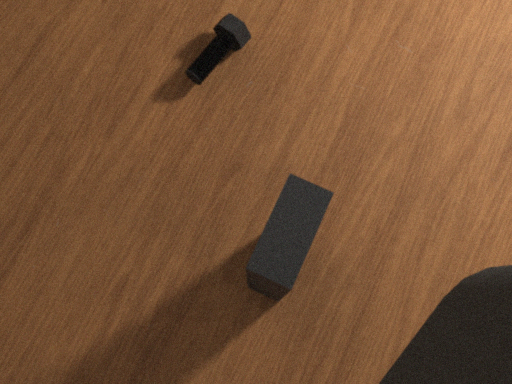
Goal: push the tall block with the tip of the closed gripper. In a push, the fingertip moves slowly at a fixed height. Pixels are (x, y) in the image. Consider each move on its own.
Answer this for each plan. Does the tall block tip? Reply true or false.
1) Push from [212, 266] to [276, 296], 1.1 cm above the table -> false
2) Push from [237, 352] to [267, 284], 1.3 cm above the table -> false
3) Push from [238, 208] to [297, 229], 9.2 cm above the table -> true
